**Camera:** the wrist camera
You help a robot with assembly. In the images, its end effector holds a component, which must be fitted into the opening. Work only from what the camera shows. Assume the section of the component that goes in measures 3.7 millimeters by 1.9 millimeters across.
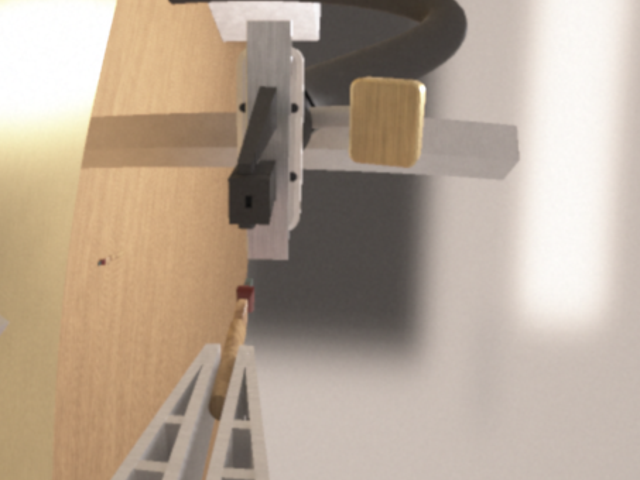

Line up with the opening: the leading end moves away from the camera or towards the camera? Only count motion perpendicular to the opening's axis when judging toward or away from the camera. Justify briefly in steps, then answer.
Leading end at (248, 283), opening at (248, 201)
Gap along the axis ≈ 7.4 mm
Pushed straight in, it lands at (251, 273)
Its miss has a component of 68.1 px away from the camera
Scale that way ≈ 3.11 px/mm
Offset = 68.1 / 3.11 = 21.9 mm
Answer: towards
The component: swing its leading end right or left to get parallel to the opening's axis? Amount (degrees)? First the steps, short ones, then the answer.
Leading end at (248, 283)
50 mm back along its center line: (226, 377)
If it were straight, that would be at (225, 377)
The difference has a component of 0.6 px right
At about 4.62 px/mm, that's 0.6 / 4.62 = 0.1 mm
Its tail end leans asin(0.1 / 50) = 0° that way
Answer: 0°
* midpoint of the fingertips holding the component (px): (230, 367)
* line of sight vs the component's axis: 25°
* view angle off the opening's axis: 17°
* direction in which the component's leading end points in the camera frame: [0.03, -0.41, 0.91]
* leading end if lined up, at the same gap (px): (246, 208)
